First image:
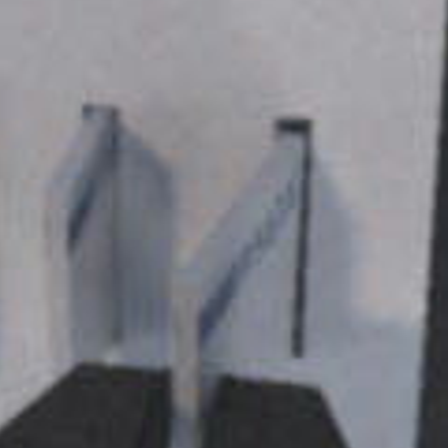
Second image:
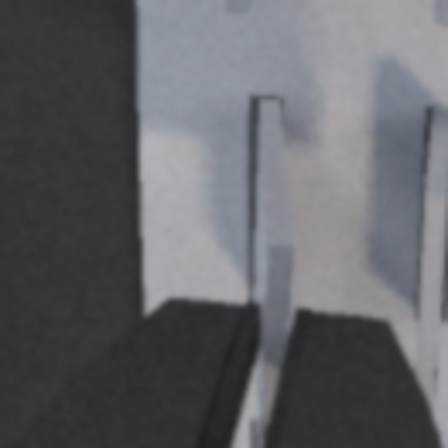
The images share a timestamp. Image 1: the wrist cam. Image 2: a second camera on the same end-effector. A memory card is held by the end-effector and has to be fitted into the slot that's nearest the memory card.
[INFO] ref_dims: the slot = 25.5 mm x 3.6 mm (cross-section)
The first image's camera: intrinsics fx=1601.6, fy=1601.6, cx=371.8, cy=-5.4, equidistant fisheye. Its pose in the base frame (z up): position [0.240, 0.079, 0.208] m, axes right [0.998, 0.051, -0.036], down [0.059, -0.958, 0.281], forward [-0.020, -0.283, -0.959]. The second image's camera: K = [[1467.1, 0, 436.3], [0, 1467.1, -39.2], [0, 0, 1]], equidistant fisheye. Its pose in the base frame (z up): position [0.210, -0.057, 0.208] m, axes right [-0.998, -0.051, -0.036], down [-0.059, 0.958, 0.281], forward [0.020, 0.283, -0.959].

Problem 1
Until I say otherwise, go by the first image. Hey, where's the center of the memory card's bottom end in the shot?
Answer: [286, 249]
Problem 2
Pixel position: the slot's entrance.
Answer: [289, 241]
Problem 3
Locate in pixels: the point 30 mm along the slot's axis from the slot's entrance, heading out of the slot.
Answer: [257, 401]
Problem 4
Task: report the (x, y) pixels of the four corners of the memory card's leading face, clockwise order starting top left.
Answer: [283, 131], [305, 135], [290, 359], [270, 355]
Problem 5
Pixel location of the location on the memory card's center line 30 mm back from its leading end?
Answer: [192, 403]
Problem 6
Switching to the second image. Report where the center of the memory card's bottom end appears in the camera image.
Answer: [266, 203]
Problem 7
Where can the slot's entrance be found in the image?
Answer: [265, 207]
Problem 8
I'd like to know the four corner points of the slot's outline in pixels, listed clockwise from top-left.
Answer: [248, 94], [283, 97], [281, 312], [248, 309]
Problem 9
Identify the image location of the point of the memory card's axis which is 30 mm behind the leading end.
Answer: [275, 353]
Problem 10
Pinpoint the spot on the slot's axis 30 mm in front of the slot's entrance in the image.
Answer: [216, 355]
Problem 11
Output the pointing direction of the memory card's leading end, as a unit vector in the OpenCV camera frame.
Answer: [-0.13, -0.29, 0.95]
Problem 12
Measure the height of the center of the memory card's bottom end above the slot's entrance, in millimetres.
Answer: 0.3 mm
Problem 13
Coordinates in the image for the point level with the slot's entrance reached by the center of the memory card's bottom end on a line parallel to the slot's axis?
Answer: [266, 201]
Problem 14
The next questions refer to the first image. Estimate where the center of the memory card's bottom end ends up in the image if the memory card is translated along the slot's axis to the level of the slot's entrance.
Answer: [287, 247]
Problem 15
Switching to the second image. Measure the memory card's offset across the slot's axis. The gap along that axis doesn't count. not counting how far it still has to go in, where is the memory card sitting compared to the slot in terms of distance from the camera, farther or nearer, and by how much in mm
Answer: nearer, 0.7 mm
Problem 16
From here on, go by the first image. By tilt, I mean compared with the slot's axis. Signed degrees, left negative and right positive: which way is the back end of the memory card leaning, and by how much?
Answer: -9°
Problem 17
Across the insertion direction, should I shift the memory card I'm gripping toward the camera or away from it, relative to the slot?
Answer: I should shift it toward the camera.
